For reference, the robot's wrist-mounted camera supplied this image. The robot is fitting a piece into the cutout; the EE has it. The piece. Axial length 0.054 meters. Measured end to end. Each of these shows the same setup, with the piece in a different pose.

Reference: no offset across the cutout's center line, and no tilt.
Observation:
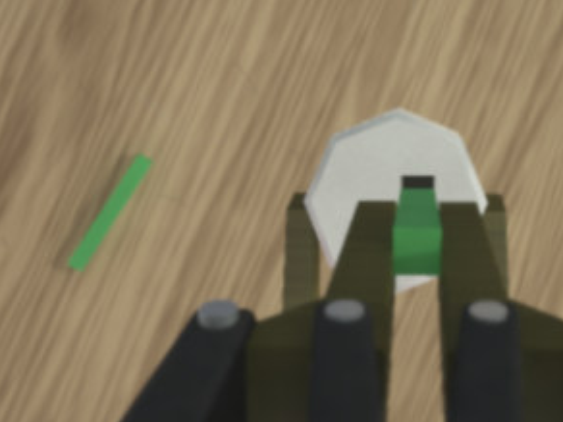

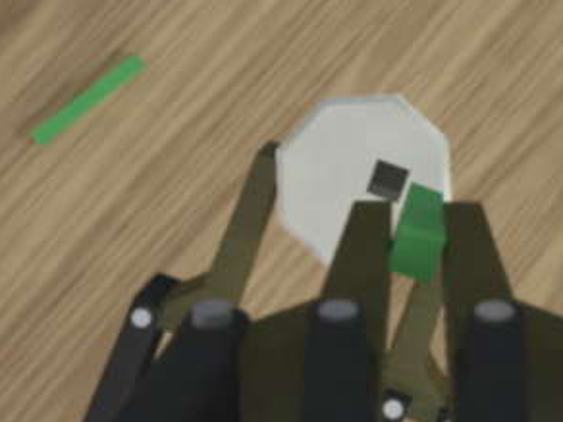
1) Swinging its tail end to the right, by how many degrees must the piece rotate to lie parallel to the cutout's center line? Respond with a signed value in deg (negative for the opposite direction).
1

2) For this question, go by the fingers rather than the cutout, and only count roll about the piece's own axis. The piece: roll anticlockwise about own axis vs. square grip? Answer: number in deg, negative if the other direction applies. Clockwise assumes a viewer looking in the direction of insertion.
-19

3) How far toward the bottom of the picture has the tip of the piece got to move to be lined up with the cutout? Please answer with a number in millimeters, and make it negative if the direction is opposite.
-2.7

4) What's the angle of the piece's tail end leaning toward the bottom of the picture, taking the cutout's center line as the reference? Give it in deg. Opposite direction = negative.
1

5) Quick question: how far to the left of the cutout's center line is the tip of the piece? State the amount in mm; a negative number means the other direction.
-7.6

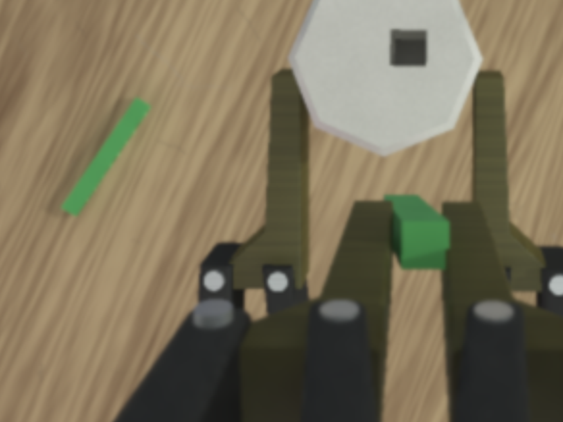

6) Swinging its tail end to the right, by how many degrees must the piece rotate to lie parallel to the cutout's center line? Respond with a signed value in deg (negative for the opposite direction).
-6

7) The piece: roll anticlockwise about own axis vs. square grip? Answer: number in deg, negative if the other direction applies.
0

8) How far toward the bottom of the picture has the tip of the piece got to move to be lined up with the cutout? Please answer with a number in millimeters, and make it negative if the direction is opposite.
-34.8

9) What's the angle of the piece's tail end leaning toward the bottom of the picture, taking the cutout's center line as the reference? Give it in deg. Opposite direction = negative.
0

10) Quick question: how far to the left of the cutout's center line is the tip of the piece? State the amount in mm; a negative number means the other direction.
1.3

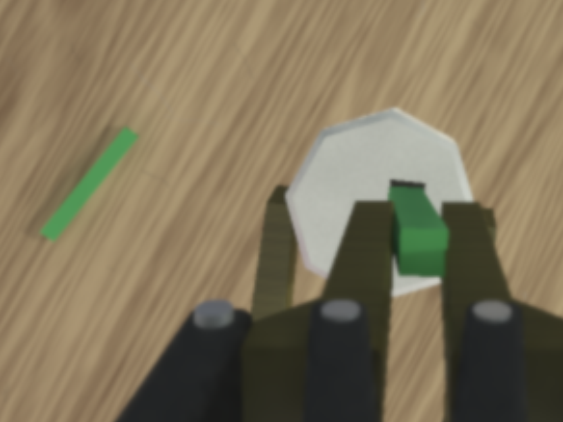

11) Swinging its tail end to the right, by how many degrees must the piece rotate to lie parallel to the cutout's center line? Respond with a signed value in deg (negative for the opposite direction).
-4

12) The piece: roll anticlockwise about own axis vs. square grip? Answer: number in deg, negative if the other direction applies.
-2

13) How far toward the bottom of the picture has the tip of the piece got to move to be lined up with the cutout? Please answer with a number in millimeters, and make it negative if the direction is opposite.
0.3

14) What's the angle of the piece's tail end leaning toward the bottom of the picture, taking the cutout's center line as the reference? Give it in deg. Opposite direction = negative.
0

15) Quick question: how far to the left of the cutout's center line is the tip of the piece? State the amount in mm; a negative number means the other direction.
0.1

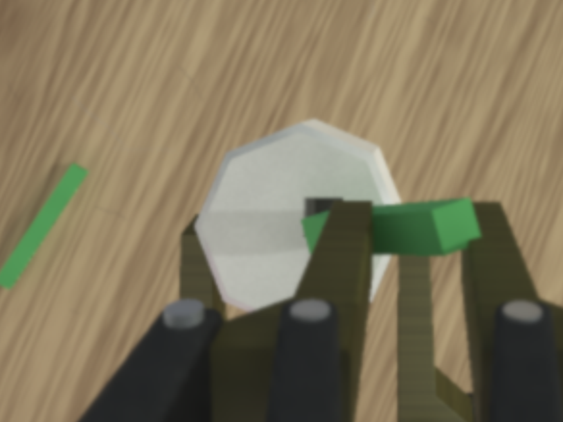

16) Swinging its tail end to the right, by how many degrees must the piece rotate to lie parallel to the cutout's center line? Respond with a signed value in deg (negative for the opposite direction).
-28

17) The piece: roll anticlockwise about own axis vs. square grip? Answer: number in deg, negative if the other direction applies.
18

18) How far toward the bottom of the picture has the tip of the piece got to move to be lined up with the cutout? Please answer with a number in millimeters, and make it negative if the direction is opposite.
-2.6

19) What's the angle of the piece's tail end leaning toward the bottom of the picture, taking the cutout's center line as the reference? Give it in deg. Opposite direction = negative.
-8

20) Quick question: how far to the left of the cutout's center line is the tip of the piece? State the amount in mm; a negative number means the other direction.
0.2

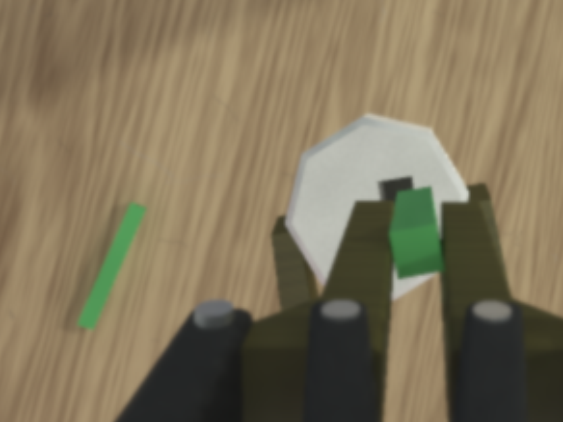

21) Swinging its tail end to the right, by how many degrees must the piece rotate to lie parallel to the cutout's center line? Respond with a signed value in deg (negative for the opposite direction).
0

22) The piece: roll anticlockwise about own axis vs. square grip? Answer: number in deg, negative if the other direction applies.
11

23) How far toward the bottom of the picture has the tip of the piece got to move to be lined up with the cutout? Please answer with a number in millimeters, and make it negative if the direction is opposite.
0.3

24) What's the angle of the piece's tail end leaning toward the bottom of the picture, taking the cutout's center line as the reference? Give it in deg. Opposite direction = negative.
0

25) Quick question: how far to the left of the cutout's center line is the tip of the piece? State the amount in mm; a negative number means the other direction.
-4.6

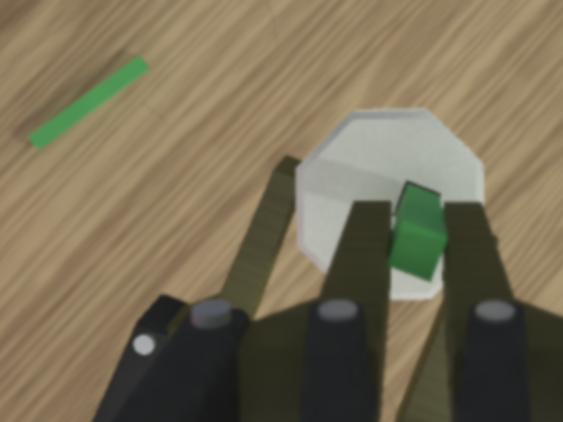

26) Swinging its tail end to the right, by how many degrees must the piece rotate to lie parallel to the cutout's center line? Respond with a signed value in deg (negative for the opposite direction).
0

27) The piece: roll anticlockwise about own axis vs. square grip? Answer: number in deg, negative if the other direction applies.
-21

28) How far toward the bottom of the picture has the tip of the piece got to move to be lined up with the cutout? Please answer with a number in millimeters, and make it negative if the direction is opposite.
0.1

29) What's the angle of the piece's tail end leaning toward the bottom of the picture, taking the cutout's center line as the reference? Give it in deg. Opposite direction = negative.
0

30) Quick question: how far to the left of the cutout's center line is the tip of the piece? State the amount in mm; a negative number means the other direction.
-0.1

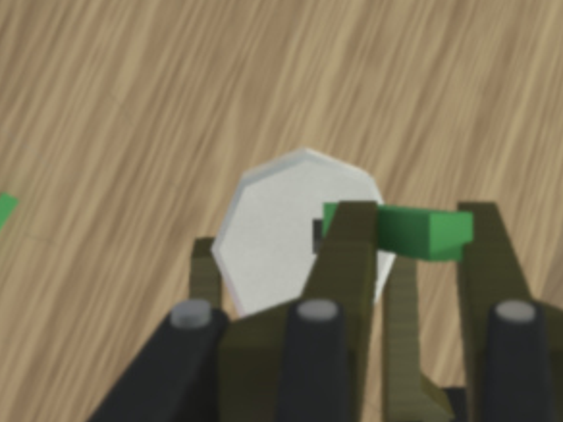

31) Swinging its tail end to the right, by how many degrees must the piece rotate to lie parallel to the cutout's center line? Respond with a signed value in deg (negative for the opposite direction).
-14

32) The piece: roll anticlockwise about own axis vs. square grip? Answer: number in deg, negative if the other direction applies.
1

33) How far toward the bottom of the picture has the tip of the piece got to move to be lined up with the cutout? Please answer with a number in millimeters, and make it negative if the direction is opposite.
6.6

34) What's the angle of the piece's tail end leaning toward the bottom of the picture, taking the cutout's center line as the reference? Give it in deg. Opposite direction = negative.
-4

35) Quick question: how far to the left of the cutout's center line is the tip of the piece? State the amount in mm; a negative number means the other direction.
-0.5
